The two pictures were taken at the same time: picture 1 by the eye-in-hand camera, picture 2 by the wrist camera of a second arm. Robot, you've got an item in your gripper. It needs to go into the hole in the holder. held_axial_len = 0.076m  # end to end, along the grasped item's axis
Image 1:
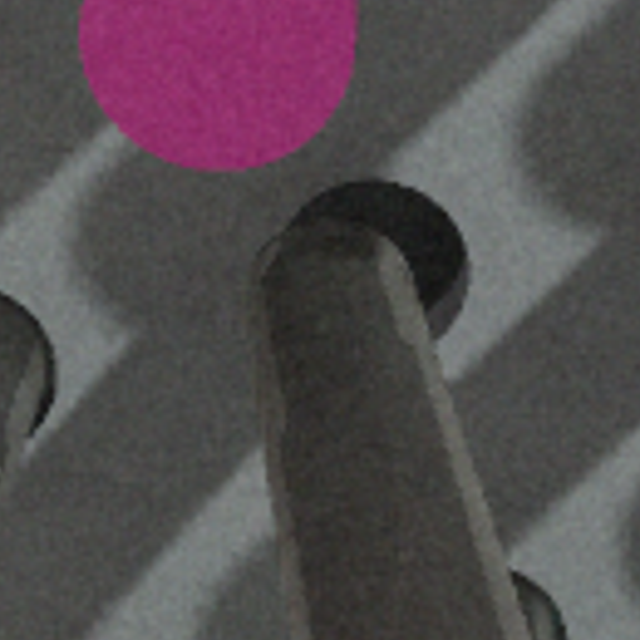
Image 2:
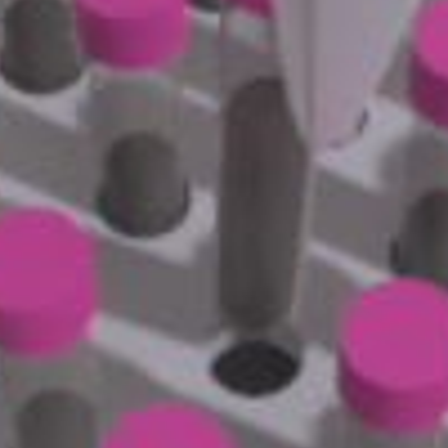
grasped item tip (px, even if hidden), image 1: (326, 296)
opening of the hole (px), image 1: (372, 272)
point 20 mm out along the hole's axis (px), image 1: (369, 390)
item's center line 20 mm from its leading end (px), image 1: (357, 423)
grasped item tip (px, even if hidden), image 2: (256, 303)
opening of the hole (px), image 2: (254, 354)
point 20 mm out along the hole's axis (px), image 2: (255, 262)
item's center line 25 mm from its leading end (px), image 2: (263, 198)
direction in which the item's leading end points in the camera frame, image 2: [-0.01, 0.43, 0.90]
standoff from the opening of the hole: 7.0 mm
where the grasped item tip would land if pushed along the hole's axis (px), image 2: (256, 334)
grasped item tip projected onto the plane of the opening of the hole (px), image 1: (329, 258)

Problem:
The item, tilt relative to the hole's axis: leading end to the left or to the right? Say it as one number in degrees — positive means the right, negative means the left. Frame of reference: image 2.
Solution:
-1

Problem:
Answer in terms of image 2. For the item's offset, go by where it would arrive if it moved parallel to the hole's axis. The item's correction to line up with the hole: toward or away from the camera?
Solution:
Toward

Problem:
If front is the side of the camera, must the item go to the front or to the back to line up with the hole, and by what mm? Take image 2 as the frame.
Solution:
To the front, 2.8 mm.

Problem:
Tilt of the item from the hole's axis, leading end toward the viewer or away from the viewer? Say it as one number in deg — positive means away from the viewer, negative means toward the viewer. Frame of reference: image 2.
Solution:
6

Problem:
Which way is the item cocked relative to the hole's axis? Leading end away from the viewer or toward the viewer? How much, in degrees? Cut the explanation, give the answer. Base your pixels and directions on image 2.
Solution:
6° away

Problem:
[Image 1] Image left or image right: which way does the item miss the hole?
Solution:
Image left

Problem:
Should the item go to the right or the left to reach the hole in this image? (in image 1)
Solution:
The right
